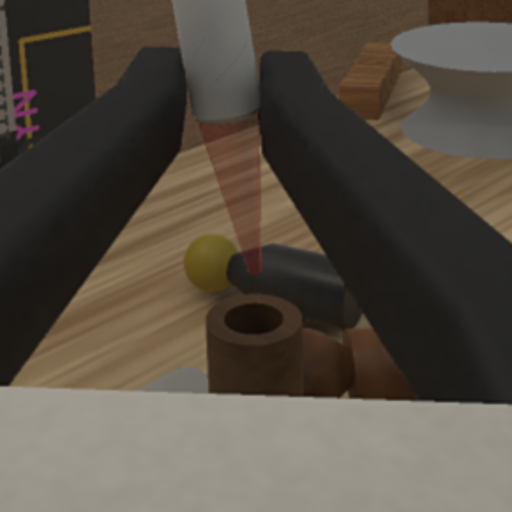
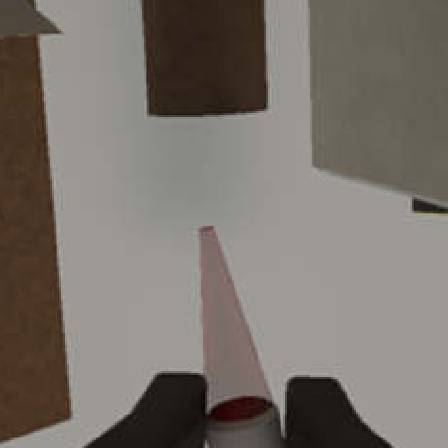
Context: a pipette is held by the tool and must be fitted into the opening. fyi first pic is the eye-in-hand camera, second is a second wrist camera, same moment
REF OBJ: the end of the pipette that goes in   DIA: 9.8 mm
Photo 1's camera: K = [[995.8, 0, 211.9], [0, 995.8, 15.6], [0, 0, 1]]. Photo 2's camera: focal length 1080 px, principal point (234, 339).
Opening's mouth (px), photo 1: (253, 318)
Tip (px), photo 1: (255, 271)
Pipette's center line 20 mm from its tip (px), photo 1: (234, 153)
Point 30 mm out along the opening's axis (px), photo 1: (248, 156)
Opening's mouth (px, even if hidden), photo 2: (208, 111)
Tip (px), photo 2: (206, 228)
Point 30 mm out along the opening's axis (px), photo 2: (217, 318)
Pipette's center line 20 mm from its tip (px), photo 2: (231, 366)
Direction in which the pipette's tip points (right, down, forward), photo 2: [-0.17, -0.94, -0.31]
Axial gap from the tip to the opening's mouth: 15 mm
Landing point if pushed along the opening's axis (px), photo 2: (201, 117)
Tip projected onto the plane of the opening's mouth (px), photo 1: (257, 353)
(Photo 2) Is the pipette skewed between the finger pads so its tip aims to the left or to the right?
Left
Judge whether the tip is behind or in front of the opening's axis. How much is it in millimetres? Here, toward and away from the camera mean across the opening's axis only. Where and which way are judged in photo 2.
In front, 11 mm
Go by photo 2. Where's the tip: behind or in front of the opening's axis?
In front
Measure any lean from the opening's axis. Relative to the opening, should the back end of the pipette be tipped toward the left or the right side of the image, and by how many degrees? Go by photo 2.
Toward the left side, 7 degrees
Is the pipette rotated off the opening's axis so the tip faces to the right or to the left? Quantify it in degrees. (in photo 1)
Right, 7 deg
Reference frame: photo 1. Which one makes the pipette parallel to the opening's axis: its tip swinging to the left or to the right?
Left
